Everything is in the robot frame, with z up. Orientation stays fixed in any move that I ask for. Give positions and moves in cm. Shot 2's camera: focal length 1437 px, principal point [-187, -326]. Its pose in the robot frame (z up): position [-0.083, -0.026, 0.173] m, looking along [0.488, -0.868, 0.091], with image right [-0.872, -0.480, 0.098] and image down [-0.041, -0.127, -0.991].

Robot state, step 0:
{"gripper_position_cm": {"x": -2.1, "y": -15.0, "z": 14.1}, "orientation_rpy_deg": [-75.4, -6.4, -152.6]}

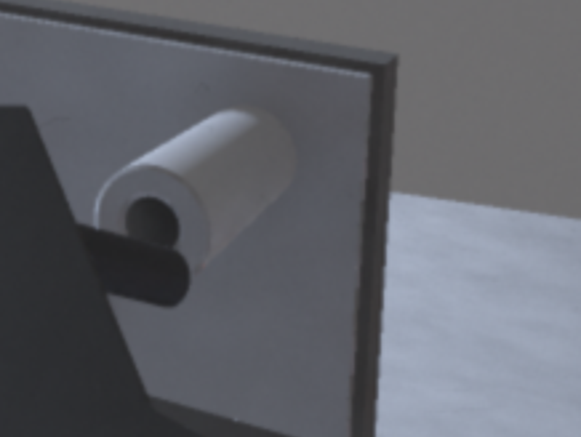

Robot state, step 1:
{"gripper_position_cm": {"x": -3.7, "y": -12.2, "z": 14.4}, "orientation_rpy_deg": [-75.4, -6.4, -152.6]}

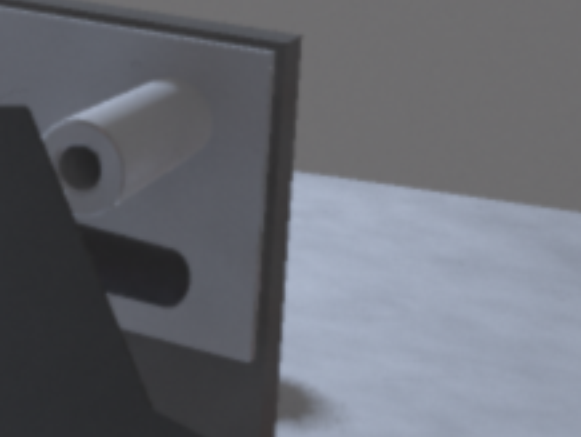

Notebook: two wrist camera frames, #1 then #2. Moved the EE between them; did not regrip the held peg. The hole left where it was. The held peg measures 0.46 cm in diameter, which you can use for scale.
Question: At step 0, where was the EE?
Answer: {"x": -2.1, "y": -15.0, "z": 14.1}
